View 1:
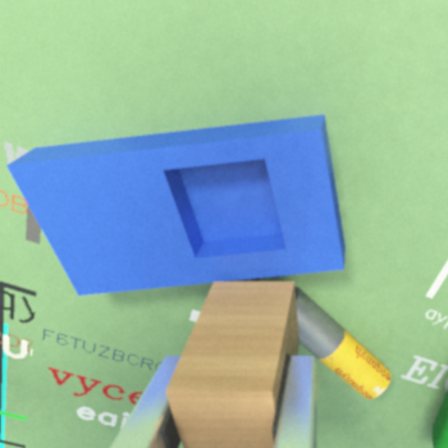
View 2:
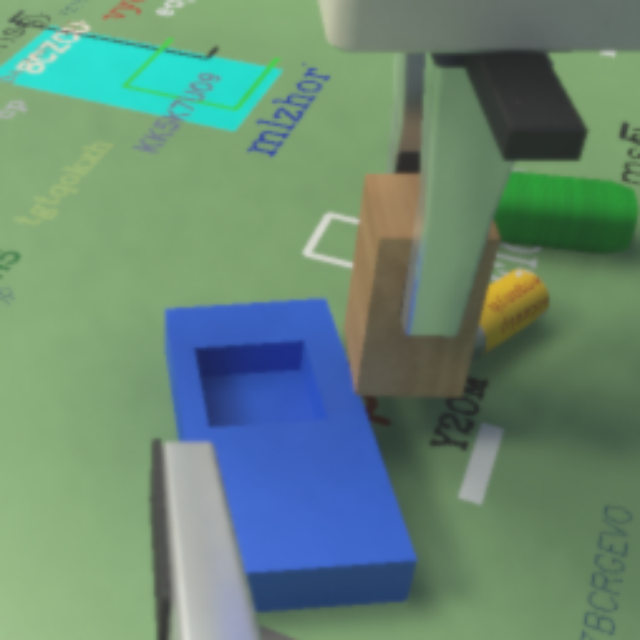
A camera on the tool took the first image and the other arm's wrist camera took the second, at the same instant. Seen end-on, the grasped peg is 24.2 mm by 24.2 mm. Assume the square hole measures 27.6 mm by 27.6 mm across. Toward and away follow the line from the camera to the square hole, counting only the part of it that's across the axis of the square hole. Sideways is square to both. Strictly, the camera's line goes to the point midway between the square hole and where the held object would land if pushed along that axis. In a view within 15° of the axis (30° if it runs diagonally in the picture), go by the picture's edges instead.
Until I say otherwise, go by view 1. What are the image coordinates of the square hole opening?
[227, 211]
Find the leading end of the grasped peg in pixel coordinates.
[258, 313]
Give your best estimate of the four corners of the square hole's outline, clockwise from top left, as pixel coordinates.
[162, 170], [264, 158], [286, 249], [195, 258]
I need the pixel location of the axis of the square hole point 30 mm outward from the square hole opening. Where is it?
[199, 268]
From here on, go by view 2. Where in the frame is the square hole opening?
[258, 382]
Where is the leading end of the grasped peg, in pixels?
[400, 361]
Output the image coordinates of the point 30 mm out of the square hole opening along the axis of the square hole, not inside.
[265, 284]
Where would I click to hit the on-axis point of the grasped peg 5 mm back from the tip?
[403, 345]
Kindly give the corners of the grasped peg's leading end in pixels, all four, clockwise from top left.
[343, 327], [442, 328], [461, 397], [355, 395]
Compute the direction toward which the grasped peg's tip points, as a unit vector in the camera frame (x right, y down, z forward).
[0.03, 0.77, 0.64]
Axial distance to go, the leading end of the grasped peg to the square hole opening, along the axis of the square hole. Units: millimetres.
2.8 mm
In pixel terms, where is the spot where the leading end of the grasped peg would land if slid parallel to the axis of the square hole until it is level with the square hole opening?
[398, 369]
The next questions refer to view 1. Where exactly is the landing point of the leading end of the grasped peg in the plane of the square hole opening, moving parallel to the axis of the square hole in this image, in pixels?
[260, 308]
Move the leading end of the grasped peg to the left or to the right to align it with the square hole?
Left
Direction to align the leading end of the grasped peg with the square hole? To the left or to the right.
Left
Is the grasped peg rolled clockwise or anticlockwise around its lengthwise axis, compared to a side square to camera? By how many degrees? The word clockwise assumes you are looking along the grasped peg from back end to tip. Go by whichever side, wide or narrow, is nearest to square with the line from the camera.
Anticlockwise, 19°
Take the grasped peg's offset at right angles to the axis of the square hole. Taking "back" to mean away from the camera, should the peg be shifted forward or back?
forward
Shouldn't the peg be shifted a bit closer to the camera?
Yes
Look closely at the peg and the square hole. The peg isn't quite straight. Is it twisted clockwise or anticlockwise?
clockwise
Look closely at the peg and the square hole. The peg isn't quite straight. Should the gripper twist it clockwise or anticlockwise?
anticlockwise
